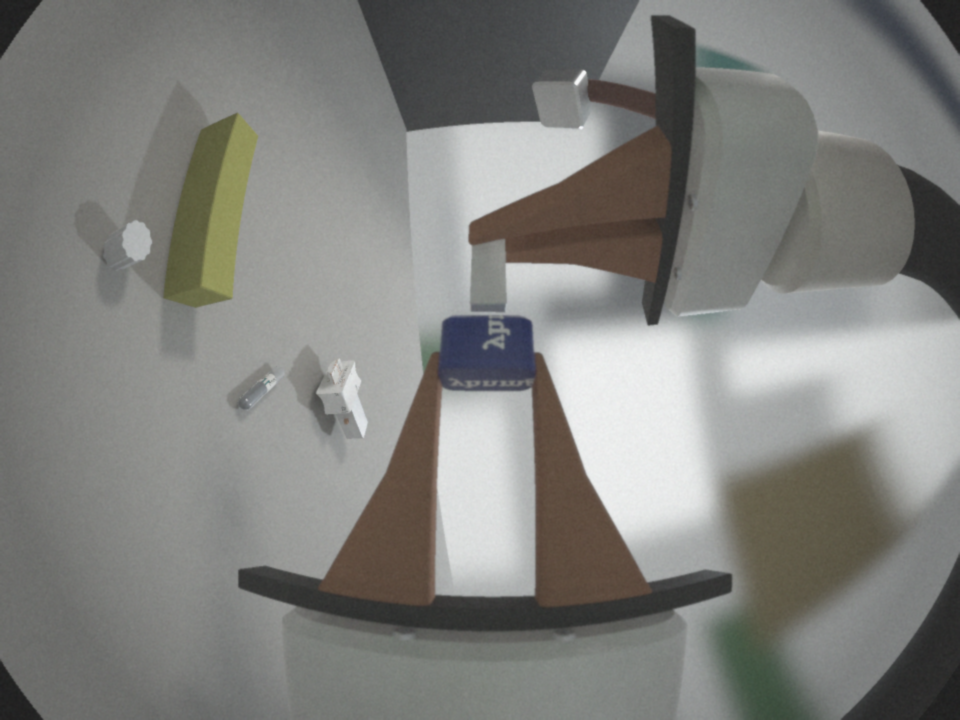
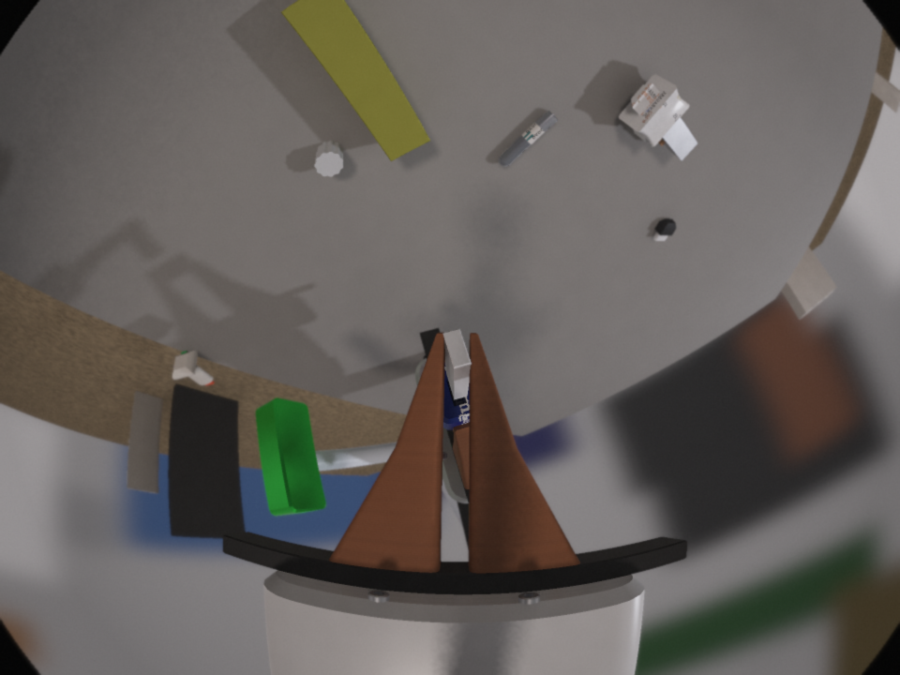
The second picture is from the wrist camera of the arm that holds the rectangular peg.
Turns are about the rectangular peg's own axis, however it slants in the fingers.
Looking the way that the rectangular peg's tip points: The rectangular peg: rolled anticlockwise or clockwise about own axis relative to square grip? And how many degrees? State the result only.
17° anticlockwise
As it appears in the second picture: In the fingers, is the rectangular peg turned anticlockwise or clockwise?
Anticlockwise
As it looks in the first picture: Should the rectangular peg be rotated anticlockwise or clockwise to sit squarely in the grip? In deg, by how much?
17° anticlockwise
